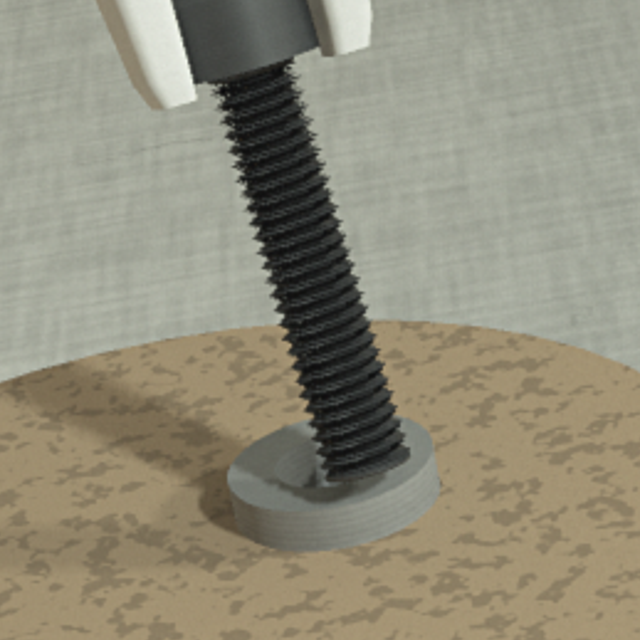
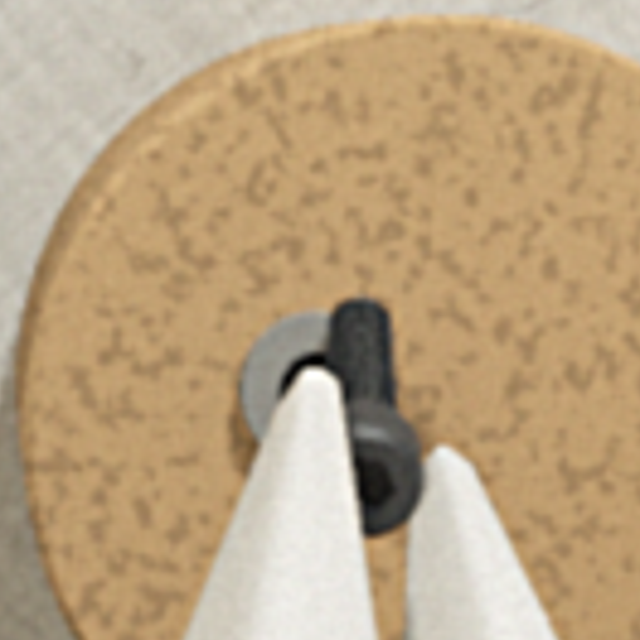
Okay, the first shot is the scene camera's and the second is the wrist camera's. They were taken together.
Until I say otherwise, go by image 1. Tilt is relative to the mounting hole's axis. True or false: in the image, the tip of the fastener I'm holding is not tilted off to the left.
True

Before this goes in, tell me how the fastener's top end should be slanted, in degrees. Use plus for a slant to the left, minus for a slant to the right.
-5°

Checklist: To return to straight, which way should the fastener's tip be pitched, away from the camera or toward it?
The tip should be pitched 17° away from the camera.

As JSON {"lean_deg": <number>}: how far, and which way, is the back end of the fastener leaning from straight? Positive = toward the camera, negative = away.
{"lean_deg": -17}

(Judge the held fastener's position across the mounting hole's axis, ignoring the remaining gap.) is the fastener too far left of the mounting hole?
no

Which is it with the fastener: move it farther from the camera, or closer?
Move it farther from the camera, 6.4 mm.

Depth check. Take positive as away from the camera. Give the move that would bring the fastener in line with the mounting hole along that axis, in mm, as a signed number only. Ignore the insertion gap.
+6.4
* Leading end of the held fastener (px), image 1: [368, 469]
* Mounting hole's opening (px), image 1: [329, 460]
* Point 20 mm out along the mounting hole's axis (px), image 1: [275, 184]
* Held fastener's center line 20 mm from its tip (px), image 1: [280, 171]
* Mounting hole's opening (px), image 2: [320, 391]
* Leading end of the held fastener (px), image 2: [360, 325]
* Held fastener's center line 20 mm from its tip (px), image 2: [360, 418]
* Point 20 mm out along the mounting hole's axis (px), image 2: [357, 426]
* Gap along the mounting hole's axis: 2.0 mm
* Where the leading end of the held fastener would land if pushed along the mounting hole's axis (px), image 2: [356, 323]
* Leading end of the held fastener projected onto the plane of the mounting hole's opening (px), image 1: [373, 496]
